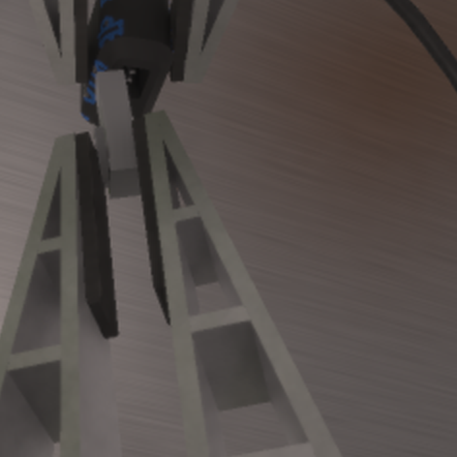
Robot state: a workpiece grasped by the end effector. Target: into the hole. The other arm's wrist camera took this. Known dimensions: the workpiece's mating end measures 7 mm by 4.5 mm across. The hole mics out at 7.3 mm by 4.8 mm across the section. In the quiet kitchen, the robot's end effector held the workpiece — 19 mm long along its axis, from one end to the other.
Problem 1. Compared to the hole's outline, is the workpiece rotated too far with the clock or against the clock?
against
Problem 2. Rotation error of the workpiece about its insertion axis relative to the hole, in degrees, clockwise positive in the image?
-13
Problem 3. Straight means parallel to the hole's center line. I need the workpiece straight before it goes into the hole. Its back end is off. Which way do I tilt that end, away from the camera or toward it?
Toward the camera.
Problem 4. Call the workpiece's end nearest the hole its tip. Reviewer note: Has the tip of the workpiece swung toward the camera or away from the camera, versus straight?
The tip has swung 5° toward the camera.
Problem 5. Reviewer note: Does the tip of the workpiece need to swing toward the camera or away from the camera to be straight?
The tip needs to swing 5° away from the camera.
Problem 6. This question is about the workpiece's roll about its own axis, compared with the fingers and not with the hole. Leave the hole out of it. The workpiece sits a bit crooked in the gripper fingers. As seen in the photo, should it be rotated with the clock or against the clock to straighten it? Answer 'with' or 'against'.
against
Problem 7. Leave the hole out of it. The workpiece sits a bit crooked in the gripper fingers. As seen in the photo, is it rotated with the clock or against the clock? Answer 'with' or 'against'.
with
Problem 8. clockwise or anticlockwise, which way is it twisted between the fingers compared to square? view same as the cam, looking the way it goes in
clockwise
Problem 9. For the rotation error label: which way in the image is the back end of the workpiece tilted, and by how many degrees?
Right, 7°
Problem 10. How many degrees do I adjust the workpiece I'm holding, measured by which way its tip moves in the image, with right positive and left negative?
7°
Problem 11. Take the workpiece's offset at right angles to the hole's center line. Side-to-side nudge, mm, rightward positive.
3.5 mm
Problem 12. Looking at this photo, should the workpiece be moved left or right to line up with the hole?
It should be moved right.
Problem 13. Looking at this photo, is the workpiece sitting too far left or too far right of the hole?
It's sitting too far left.
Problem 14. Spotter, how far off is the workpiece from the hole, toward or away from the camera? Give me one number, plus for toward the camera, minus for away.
+1.2 mm
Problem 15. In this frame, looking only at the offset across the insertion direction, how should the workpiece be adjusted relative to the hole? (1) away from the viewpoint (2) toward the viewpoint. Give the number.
1
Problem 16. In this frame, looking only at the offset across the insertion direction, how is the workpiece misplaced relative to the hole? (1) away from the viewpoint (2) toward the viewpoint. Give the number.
2
